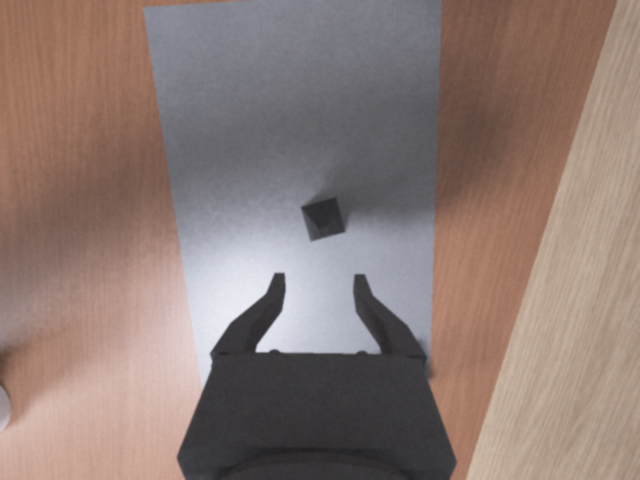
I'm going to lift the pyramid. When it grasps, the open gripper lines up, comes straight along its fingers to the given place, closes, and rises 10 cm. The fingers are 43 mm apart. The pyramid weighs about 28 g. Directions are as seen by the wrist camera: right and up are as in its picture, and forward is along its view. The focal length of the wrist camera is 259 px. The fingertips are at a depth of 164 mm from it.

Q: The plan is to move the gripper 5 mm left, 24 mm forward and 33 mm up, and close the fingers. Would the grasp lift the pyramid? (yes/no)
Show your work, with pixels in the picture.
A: Open fingertips: (282, 230) and (342, 231)
Their height above the table: 51 mm
Way in: clear.
The fingers overlap it by 19 mm from their tips.
Width at the pads: 15 mm
Once gripped, the pads press on it about 15° from head-on.
Weight: about 28 g
Center of mass: (323, 222)
The pads can hold that.
Answer: yes

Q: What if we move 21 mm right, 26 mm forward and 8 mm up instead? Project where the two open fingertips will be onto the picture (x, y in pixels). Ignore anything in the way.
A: (319, 265) and (377, 266)

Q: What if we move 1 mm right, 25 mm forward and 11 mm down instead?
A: (291, 291) and (350, 292)
